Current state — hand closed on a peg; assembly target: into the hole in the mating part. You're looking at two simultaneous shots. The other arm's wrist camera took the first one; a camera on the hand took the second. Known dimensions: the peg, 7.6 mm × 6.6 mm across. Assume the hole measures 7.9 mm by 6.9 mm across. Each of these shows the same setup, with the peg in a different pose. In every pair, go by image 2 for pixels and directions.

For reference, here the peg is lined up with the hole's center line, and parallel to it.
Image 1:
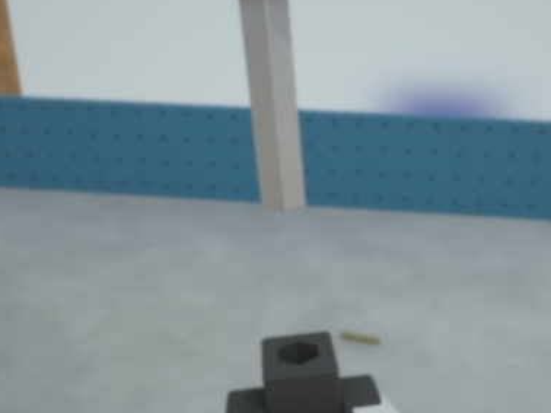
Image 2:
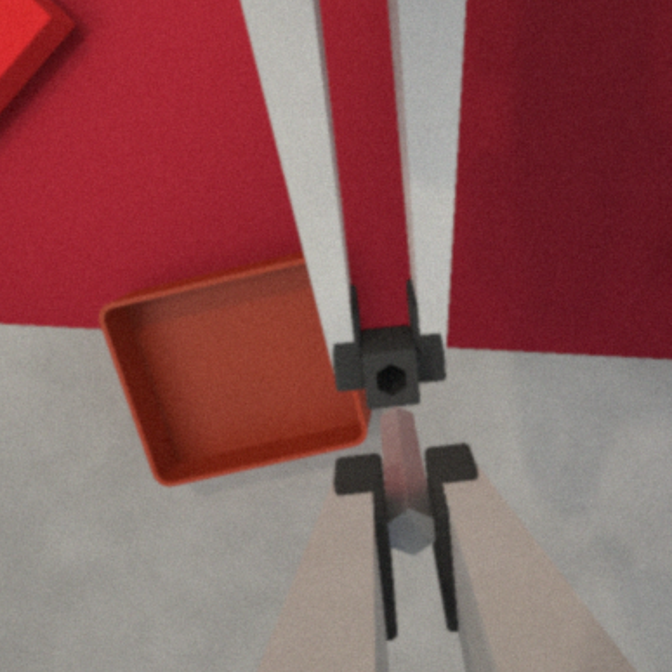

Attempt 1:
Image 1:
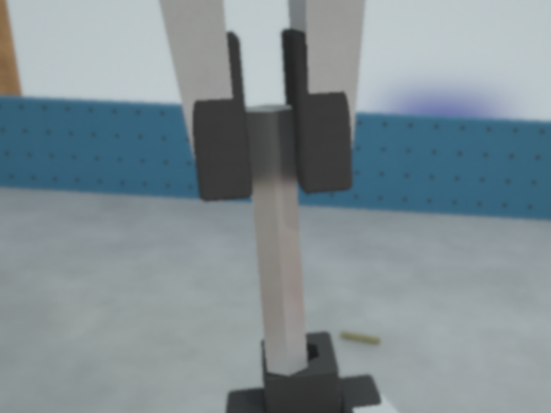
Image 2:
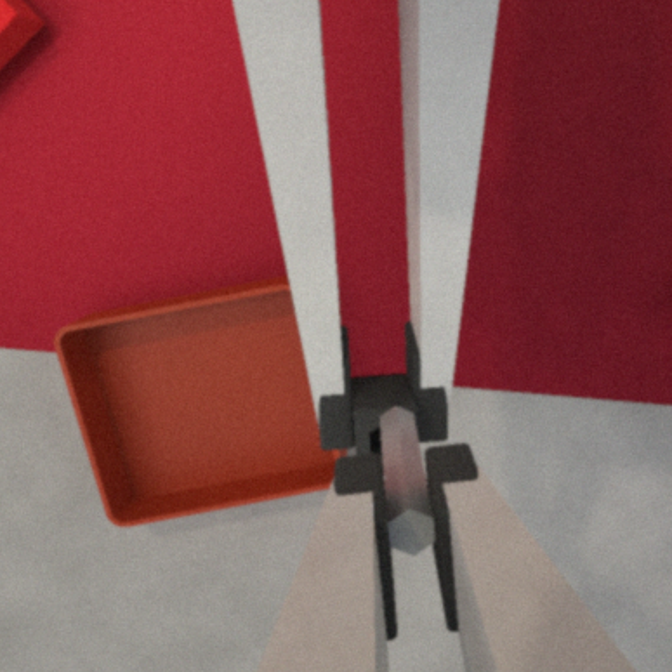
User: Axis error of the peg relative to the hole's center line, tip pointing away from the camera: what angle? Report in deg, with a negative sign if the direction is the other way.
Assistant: -1

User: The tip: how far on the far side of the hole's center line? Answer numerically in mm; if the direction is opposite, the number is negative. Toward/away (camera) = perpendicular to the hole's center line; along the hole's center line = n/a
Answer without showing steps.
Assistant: -3.2

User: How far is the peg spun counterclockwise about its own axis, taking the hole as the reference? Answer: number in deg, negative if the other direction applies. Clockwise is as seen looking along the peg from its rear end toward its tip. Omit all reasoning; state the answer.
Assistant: 3

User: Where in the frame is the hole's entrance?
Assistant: (387, 441)

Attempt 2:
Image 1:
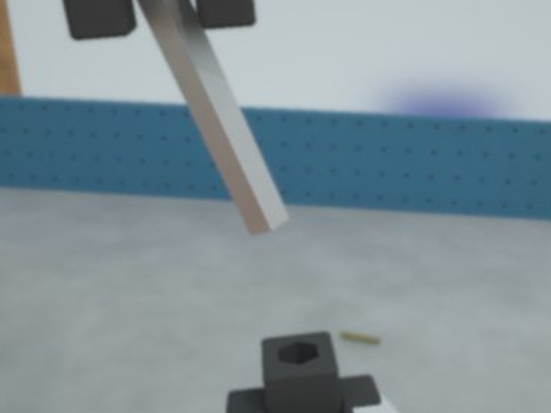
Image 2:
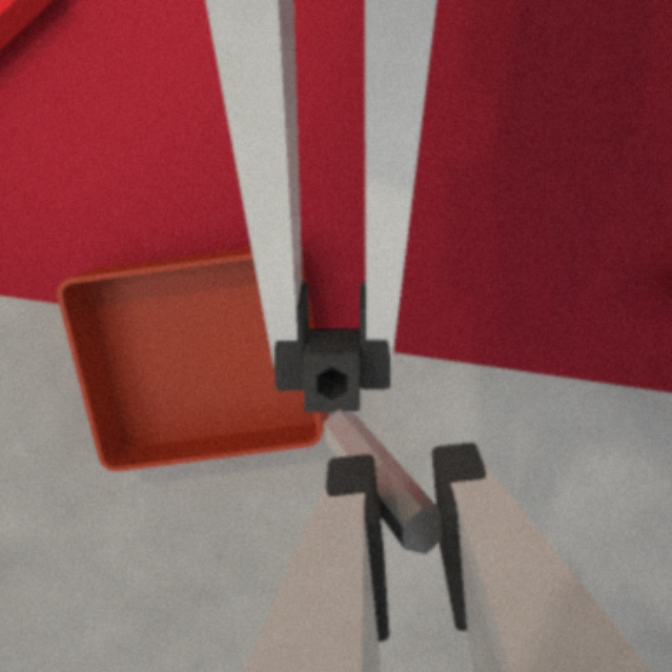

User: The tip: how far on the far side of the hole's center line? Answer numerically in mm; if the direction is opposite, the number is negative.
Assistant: 0.7

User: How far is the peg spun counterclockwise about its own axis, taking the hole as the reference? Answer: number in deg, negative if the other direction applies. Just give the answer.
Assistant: 5

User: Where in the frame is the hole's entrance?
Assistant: (331, 383)

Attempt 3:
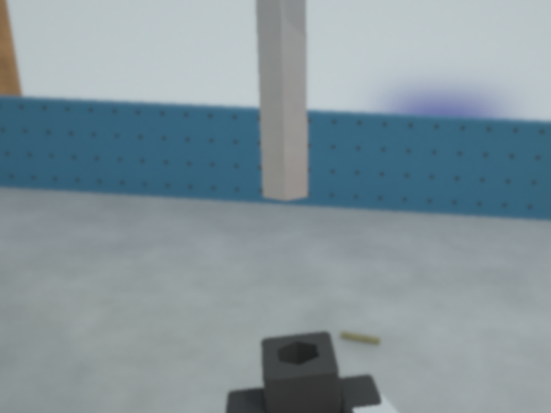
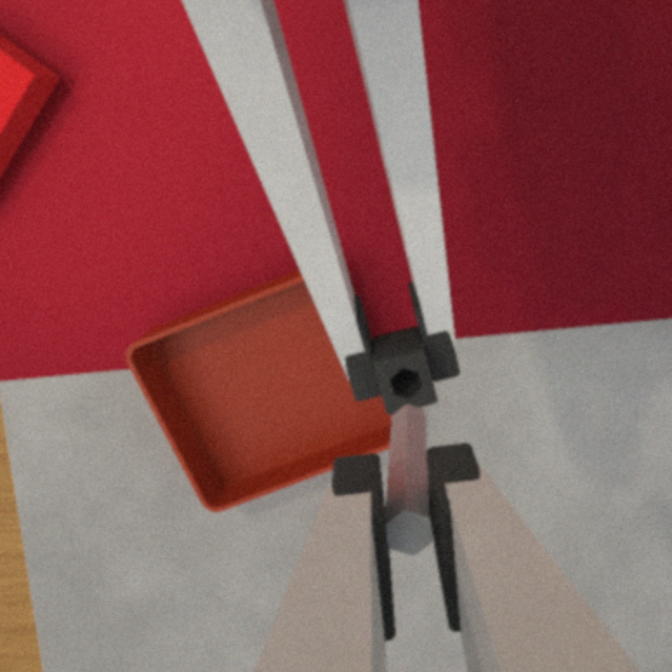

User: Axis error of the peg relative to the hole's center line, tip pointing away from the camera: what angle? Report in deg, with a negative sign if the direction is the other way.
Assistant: 0

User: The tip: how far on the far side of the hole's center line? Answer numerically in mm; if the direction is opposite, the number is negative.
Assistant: -2.2

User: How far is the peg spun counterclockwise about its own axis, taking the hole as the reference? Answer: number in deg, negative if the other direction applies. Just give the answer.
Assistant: -3

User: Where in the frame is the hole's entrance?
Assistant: (406, 383)

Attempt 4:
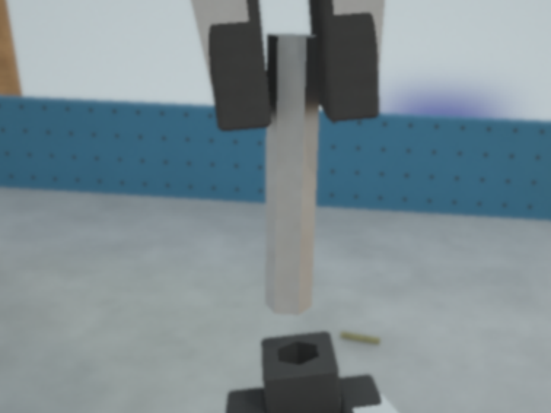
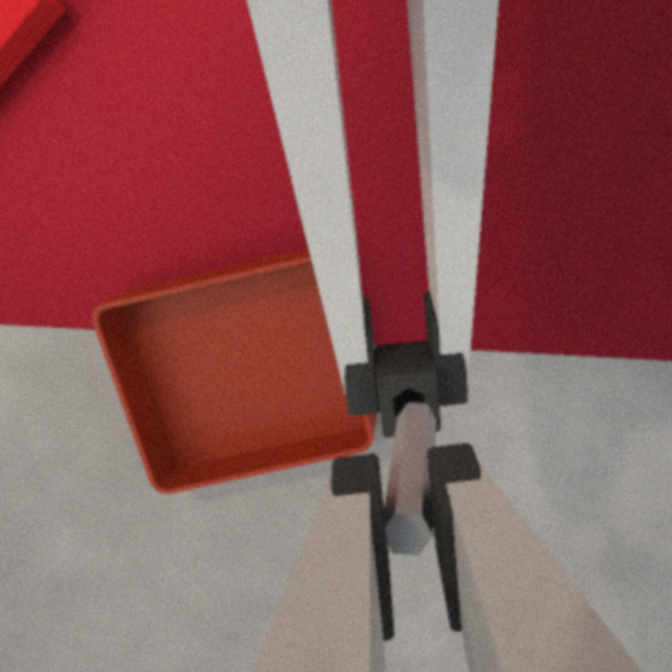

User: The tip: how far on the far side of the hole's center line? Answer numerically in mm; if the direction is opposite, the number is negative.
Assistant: -0.9

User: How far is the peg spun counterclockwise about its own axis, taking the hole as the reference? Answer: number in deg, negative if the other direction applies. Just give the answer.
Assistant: 22

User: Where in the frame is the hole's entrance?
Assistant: (409, 405)
